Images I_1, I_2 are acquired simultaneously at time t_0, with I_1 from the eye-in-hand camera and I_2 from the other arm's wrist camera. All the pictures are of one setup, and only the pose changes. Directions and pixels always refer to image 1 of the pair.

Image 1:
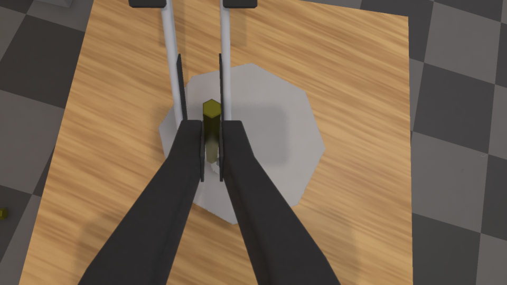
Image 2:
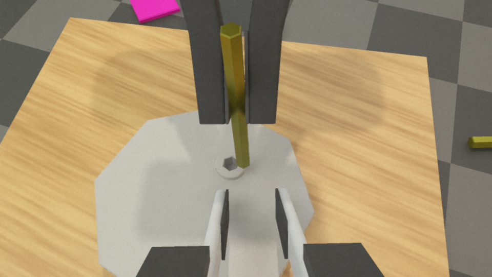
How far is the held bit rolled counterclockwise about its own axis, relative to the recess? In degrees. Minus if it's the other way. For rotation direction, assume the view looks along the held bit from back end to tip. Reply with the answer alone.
7.8

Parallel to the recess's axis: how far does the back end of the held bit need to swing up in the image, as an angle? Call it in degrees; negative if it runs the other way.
0.2
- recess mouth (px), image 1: [222, 161]
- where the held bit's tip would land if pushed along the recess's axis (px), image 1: [212, 159]

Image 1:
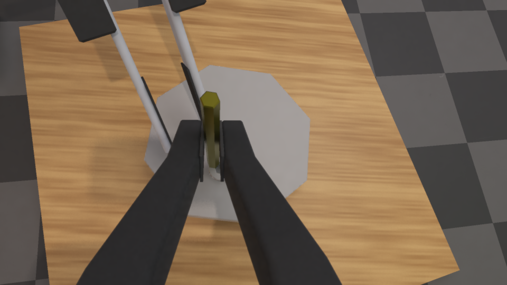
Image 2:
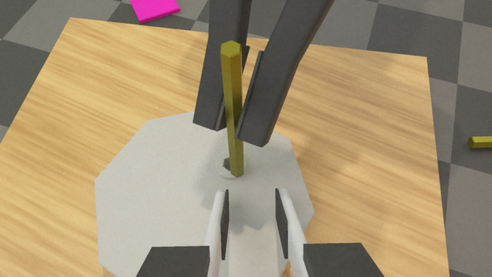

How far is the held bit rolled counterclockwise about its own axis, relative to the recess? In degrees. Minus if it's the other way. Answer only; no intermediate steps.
5.6

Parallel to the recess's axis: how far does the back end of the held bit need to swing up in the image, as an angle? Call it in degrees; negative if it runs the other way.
-0.5
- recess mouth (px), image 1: [221, 167]
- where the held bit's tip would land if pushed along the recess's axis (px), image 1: [213, 163]

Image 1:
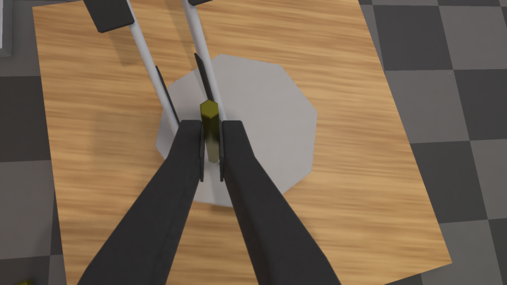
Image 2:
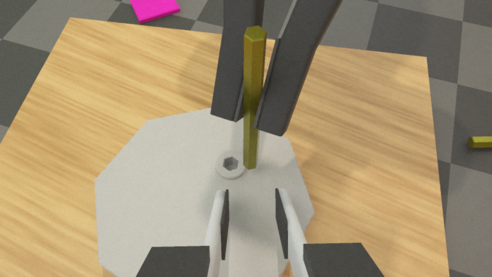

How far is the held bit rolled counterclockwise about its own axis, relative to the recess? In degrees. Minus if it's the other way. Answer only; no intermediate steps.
-7.4

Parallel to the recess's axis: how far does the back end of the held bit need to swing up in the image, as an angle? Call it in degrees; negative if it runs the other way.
0.1
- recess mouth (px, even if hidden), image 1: [229, 156]
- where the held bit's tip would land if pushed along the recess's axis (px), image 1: [213, 159]

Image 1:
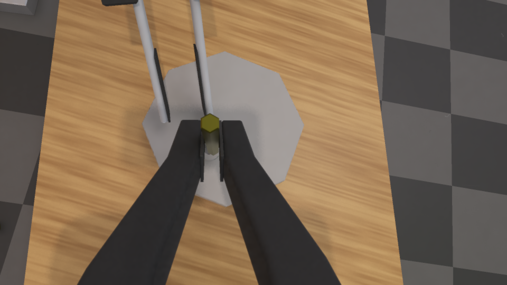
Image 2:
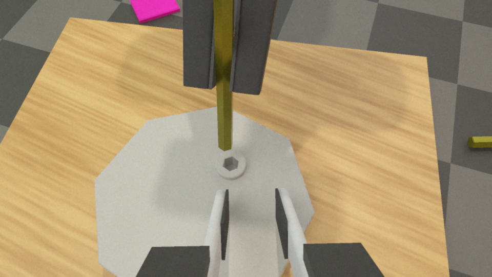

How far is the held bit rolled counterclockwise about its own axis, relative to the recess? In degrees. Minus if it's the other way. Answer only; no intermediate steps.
0.0

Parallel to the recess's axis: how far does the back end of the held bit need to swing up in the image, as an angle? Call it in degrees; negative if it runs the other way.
7.0
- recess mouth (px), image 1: [208, 148]
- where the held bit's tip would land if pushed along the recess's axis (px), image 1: [213, 153]

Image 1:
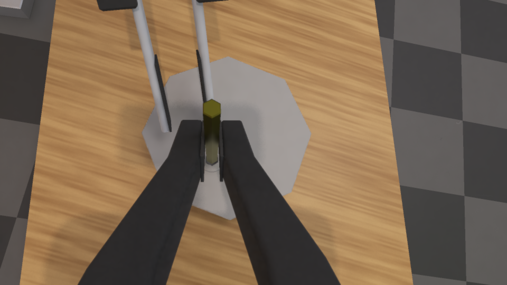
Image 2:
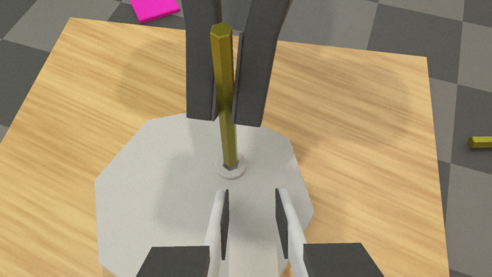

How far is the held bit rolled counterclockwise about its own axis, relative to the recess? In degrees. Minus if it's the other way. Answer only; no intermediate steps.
0.0

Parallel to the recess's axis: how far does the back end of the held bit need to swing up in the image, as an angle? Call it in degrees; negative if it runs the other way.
0.0
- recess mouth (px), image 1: [211, 159]
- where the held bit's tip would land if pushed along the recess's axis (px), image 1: [211, 159]

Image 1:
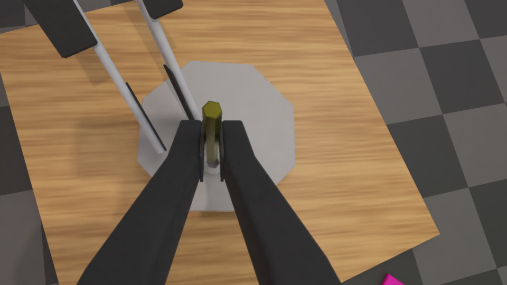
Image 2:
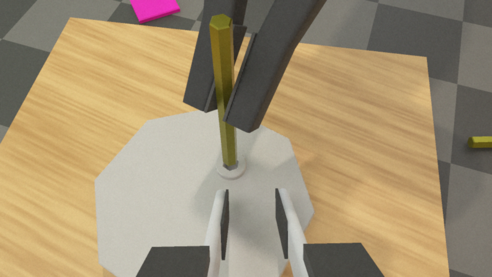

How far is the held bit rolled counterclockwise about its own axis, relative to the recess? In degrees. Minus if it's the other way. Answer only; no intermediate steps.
-2.3

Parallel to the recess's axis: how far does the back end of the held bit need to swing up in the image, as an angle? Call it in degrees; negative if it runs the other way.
0.7
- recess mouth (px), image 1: [212, 162]
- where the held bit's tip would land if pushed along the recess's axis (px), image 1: [211, 159]
